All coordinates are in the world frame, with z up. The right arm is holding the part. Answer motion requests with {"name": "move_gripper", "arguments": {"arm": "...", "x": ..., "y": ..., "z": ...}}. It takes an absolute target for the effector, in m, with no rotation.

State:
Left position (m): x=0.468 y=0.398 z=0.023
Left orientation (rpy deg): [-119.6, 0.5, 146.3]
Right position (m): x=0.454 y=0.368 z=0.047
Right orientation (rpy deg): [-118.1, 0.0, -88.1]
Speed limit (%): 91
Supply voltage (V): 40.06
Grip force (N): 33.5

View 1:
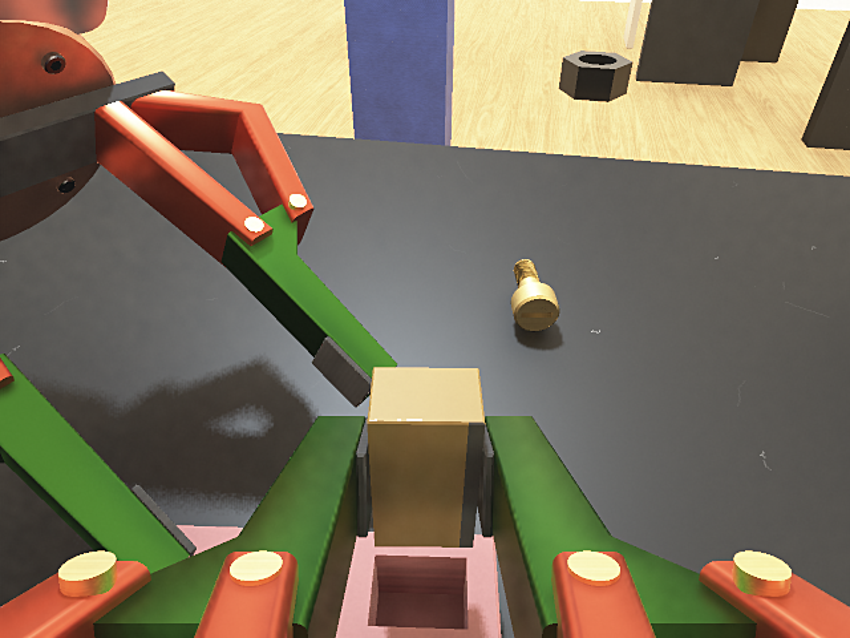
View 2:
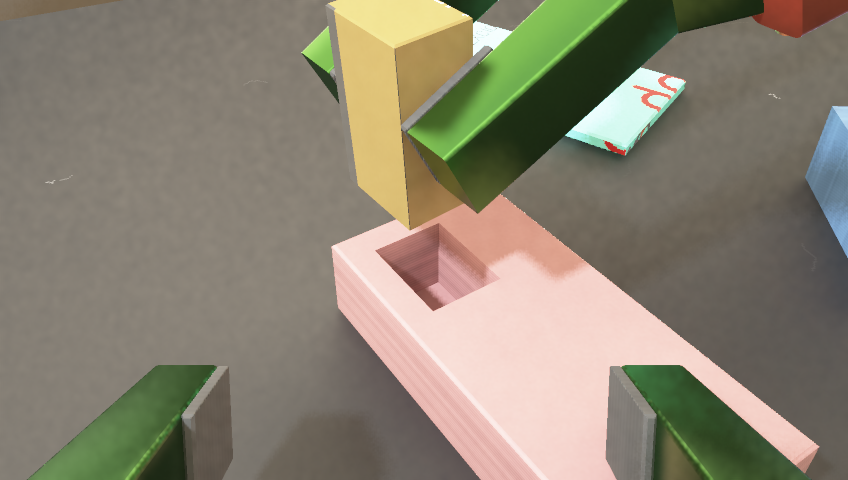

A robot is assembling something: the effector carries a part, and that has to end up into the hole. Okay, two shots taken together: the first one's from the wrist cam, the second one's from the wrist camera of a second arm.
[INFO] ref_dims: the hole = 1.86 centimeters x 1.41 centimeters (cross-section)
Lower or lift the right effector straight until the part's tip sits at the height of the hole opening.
{"name": "move_gripper", "arguments": {"arm": "right", "x": 0.454, "y": 0.368, "z": 0.029}}
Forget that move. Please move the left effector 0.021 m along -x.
{"name": "move_gripper", "arguments": {"arm": "left", "x": 0.447, "y": 0.398, "z": 0.023}}
